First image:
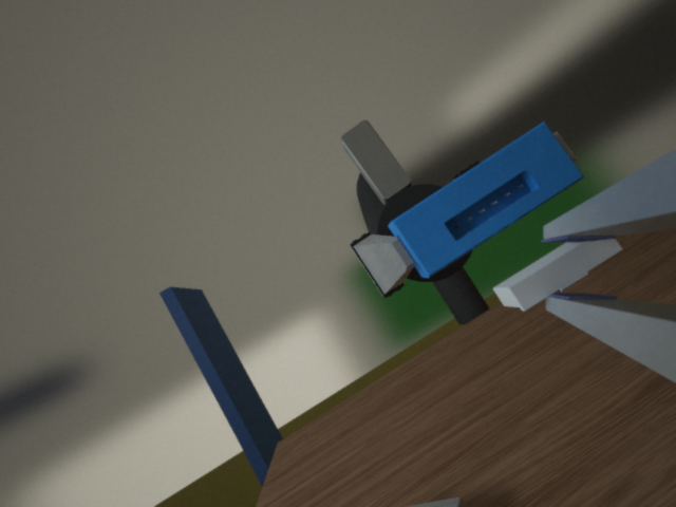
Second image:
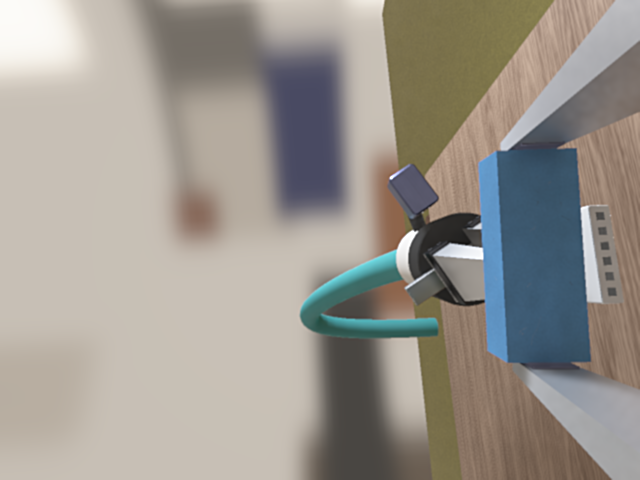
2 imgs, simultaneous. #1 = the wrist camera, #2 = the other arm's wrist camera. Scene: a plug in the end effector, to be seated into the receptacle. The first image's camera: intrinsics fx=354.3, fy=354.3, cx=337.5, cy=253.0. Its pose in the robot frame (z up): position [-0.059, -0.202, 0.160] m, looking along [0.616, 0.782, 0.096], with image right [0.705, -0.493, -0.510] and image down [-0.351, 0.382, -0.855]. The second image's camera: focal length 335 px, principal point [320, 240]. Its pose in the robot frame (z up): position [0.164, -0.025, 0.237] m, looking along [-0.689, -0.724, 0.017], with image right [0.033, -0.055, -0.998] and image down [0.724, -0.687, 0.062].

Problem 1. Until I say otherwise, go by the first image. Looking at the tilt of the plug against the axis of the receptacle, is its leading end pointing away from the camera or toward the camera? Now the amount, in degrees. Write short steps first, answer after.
If it were straight, the plug would be seen about 26° from end-on
It's seen about 28° from end-on
Its back end leans 28 - 26 = 2° away from the camera, so its leading end points toward the camera
Answer: Toward, 2°
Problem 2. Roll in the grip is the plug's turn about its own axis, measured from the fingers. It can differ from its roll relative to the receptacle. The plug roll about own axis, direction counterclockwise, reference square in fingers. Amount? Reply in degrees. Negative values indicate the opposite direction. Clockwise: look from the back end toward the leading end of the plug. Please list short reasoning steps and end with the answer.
Across its leading end, its midline runs from [533, 262] to [546, 280]
Square in the fingers, that would run from [539, 260] to [540, 282]
So it's rolled about 31° counterclockwise
Answer: +31
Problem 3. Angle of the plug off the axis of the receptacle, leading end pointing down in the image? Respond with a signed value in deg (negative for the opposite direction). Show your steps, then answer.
Leading end at [540, 271]
10 mm back along its center line: [555, 270]
If it were straight, that would be at [554, 271]
The difference has a component of 1.6 px up in the image
At about 2.78 px/mm, that's 1.6 / 2.78 = 0.6 mm
Its back end leans asin(0.6 / 10) = 3° that way, so its leading end points down in the image
Answer: +3
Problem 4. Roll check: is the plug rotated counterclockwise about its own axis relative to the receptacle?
No
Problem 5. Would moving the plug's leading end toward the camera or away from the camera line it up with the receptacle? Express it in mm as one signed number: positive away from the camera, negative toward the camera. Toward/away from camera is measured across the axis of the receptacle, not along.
-12.0
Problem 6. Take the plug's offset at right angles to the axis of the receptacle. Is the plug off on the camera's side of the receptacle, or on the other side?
the other side
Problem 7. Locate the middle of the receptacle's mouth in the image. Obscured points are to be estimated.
[491, 205]
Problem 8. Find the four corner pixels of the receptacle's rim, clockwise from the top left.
[443, 223], [526, 168], [539, 187], [456, 241]
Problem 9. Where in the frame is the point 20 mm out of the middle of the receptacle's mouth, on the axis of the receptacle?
[512, 195]
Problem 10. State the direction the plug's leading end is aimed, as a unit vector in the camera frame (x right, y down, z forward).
[0.03, 0.11, 0.99]
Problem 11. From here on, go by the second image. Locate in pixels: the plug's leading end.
[606, 253]
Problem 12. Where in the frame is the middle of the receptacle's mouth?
[525, 254]
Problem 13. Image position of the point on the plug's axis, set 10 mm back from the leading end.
[586, 255]
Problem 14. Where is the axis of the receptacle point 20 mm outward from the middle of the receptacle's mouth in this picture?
[500, 255]
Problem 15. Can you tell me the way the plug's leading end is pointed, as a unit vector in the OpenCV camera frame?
[-0.01, -0.13, -0.99]
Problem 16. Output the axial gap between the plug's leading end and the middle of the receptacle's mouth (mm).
1.6 mm
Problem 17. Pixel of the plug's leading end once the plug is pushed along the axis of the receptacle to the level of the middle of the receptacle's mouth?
[609, 253]
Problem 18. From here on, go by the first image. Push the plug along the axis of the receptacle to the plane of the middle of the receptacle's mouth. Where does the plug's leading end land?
[538, 271]
